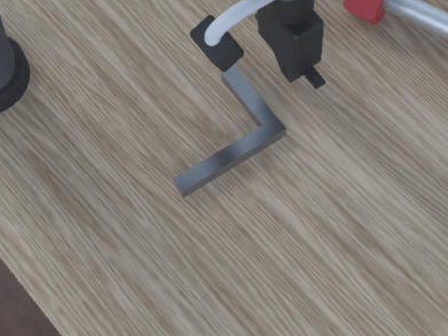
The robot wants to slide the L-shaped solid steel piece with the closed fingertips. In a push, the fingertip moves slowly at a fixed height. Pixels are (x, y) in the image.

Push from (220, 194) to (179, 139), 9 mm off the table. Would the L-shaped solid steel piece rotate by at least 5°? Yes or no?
Yes
